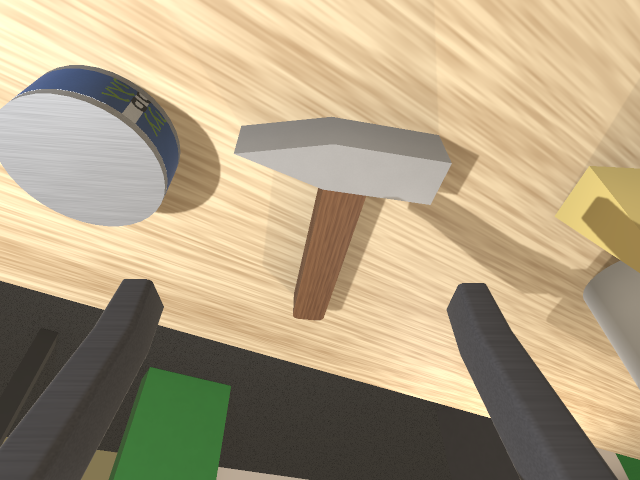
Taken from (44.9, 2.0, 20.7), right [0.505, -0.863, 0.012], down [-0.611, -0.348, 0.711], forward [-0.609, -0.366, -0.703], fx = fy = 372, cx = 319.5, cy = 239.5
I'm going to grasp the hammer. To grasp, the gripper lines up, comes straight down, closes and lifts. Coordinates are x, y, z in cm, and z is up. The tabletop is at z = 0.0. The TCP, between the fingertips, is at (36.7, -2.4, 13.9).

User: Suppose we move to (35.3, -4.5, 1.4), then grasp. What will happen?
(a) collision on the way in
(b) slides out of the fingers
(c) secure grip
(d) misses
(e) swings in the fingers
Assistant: a

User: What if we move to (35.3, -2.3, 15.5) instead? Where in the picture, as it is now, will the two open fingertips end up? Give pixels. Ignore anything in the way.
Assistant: (125, 362) and (428, 363)

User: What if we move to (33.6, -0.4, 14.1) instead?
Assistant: (71, 330) and (343, 332)

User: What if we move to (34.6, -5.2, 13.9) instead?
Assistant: (221, 347) and (464, 348)

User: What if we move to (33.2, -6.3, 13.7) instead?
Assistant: (237, 365) and (458, 366)

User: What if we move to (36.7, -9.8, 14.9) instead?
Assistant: (361, 378) and (607, 379)

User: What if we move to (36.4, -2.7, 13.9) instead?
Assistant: (165, 301) and (451, 304)

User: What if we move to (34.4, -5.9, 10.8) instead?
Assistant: (248, 289) and (453, 291)
